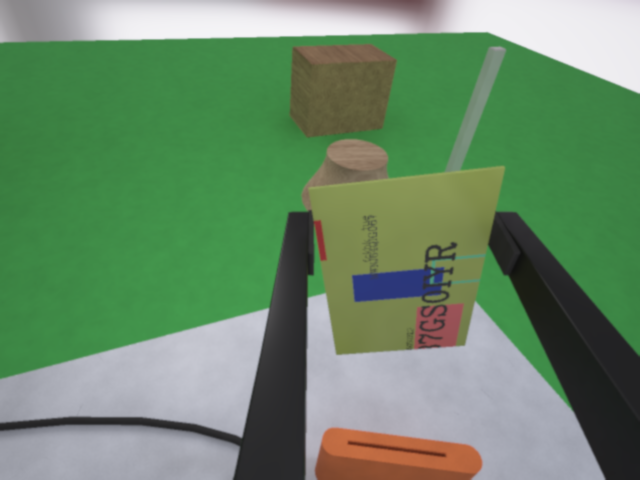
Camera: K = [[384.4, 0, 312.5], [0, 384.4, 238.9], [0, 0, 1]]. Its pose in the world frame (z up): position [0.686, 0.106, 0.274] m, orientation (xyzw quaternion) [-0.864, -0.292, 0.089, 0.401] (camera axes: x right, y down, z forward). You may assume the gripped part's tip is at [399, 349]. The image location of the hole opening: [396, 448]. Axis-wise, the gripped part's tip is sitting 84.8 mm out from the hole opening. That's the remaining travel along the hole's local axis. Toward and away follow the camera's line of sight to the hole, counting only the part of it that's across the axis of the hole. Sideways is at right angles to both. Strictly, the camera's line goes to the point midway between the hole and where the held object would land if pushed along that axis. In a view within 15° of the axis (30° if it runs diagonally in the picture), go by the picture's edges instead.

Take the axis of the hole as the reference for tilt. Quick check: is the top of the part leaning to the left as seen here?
Yes.

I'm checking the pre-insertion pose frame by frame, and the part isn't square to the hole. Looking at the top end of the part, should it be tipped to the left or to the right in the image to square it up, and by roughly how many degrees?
To the right, about 10°

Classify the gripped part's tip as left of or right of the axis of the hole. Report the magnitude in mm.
19 mm left

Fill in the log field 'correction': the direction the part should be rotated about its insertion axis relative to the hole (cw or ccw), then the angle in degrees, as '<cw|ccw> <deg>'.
cw 5

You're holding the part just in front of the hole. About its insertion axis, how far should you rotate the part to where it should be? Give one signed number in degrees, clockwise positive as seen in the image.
+5°

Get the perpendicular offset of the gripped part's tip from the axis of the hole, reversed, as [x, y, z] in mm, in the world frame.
[18.5, 2.9, 0.0]

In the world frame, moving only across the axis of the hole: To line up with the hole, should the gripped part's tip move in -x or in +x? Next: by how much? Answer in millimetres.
19 mm +x

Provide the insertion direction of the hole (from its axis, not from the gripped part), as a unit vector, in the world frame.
[0.00, 0.00, -1.00]

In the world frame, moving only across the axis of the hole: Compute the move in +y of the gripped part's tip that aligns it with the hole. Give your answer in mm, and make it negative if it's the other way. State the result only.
3
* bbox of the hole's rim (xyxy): [348, 440, 445, 456]
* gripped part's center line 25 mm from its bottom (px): [400, 313]
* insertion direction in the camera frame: [-0.08, 0.74, 0.66]
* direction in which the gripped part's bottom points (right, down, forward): [0.13, 0.75, 0.65]
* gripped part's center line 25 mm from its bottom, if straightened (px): [414, 313]
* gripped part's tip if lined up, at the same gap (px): [443, 369]
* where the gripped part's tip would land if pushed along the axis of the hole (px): [365, 432]
